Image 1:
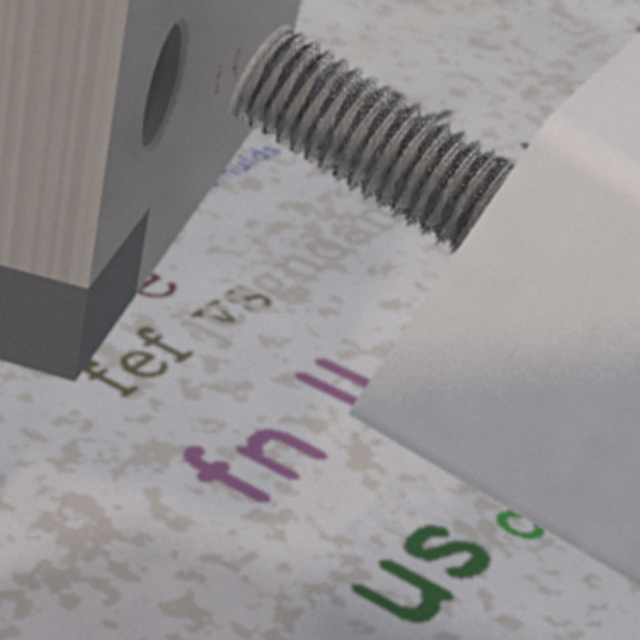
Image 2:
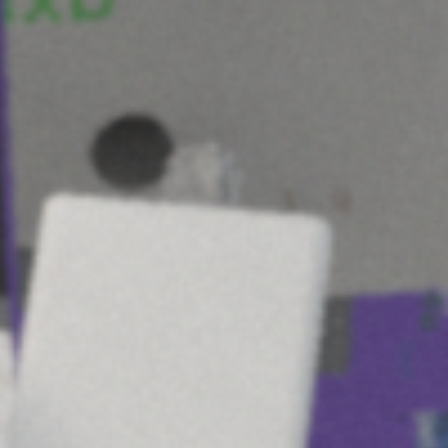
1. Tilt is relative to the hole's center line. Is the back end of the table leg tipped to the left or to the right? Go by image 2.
left

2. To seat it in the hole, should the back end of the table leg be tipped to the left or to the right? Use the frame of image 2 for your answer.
right

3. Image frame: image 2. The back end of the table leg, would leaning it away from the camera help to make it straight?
No

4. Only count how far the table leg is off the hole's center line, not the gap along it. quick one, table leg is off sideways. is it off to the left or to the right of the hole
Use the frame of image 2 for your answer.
to the right

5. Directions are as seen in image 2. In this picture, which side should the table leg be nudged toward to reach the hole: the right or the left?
It should be nudged toward the left.

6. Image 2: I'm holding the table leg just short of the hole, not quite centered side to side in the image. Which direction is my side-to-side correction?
Leftward.
